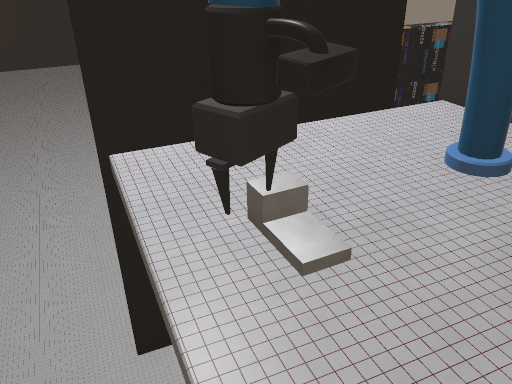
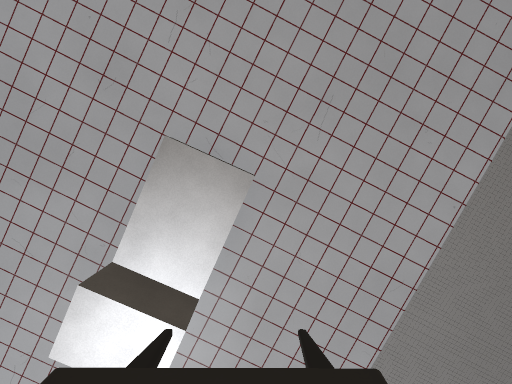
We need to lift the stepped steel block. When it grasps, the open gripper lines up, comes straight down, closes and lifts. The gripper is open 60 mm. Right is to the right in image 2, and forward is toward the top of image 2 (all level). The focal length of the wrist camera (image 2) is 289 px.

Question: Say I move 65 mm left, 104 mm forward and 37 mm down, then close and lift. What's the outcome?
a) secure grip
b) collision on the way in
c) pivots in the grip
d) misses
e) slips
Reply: d

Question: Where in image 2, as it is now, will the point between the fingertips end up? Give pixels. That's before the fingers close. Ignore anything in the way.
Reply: (125, 122)

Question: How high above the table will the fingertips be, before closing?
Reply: 17 mm

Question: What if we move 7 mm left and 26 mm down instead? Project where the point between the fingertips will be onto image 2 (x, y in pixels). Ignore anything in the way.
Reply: (225, 305)

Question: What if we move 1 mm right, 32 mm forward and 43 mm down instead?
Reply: (241, 242)

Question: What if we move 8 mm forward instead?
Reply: (235, 316)

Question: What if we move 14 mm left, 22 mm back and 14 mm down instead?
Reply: (210, 355)

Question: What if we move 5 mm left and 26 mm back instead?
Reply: (224, 383)
